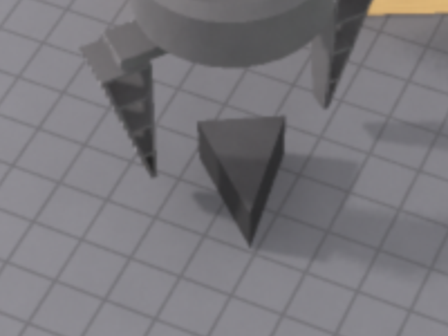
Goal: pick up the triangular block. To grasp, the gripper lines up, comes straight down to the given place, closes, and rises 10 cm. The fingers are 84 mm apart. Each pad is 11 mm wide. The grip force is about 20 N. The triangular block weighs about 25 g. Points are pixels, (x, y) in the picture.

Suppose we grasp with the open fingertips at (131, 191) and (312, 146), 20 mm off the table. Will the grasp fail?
No
